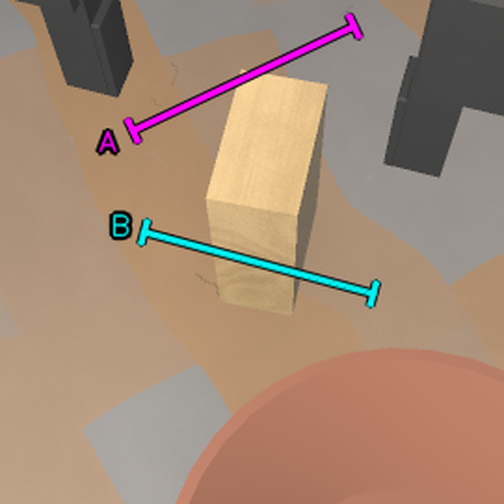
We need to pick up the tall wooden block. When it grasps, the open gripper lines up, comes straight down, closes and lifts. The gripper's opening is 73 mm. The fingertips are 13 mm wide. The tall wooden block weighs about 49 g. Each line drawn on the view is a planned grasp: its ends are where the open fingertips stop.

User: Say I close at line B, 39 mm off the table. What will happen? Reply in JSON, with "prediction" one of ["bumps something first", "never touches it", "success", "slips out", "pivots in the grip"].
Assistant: {"prediction": "success"}
